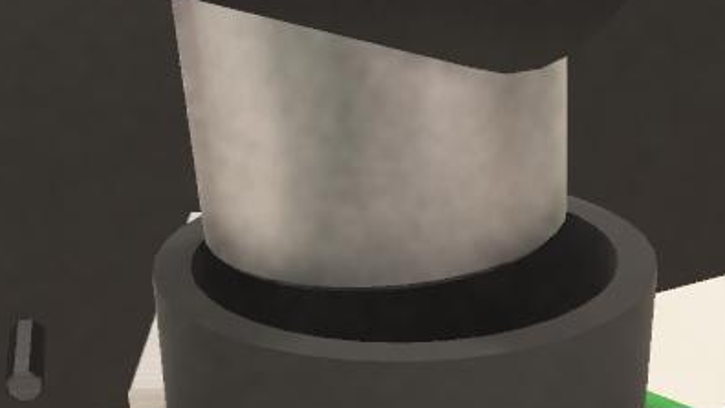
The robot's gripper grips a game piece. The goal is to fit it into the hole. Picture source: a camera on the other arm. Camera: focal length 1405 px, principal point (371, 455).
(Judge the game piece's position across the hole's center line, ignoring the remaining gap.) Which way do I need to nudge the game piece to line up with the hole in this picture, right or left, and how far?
Right, 1.3 mm
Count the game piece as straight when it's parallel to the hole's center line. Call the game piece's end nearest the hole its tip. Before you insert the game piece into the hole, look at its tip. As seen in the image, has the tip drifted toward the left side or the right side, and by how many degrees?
The right side, 3 degrees
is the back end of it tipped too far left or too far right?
left
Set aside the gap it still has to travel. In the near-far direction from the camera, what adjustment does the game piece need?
Move it nearer the camera.
